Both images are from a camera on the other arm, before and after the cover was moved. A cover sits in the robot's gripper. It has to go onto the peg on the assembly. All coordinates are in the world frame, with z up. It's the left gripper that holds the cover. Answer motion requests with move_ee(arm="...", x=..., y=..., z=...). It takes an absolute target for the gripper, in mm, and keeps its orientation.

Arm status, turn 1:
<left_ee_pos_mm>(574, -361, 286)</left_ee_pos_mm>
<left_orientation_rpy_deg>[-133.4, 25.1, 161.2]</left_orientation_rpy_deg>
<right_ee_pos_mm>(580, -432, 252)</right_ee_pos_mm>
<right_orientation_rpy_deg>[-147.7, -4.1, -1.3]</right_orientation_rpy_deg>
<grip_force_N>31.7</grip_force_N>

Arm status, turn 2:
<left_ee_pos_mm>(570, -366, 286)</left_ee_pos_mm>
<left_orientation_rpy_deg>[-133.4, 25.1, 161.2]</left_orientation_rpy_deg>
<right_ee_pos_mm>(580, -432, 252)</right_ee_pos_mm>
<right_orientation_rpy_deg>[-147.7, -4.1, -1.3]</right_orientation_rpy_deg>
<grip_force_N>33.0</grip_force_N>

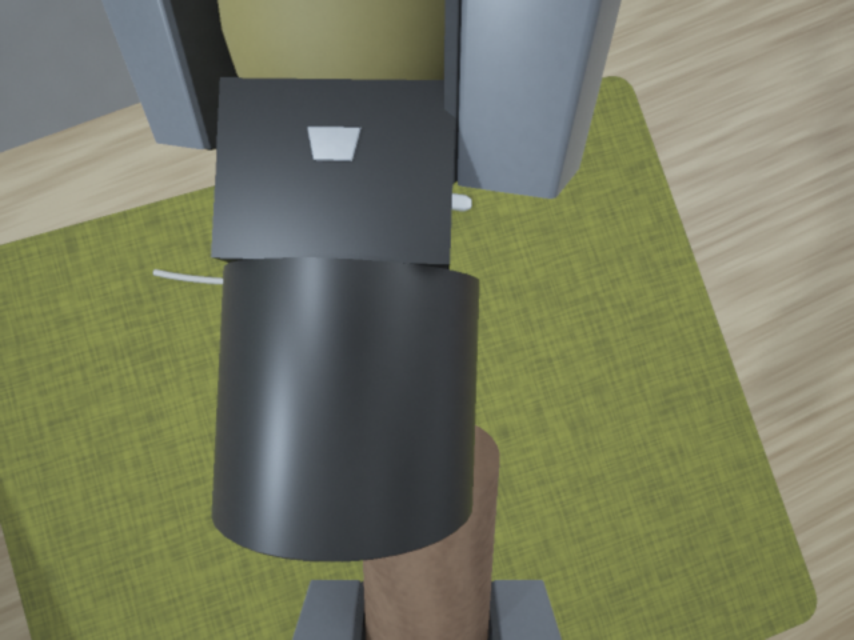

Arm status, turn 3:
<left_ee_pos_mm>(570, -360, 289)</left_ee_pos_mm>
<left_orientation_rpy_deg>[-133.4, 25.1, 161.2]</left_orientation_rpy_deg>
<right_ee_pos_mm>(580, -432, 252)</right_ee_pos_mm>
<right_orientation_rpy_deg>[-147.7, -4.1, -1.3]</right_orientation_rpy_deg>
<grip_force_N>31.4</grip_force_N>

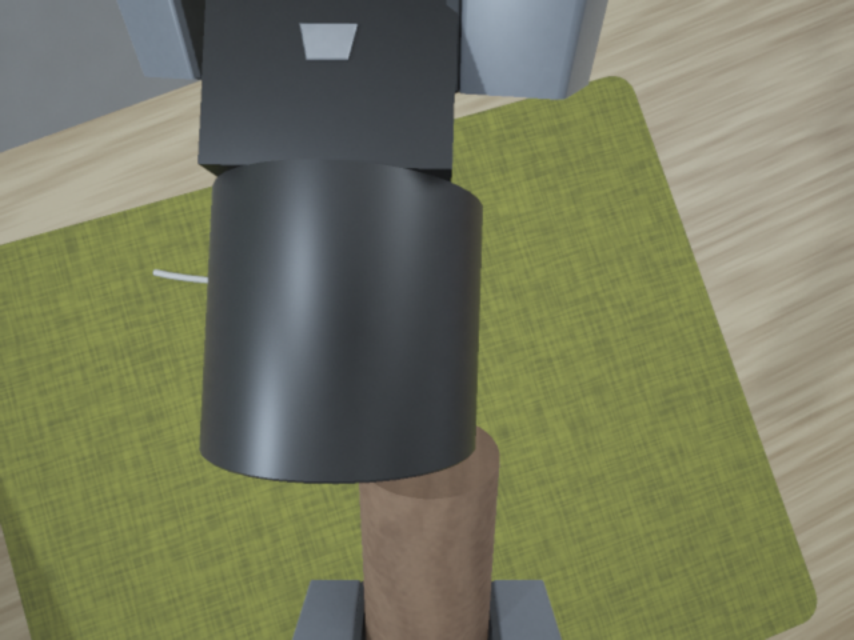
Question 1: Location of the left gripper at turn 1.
(574, -361, 286)
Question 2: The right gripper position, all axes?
(580, -432, 252)
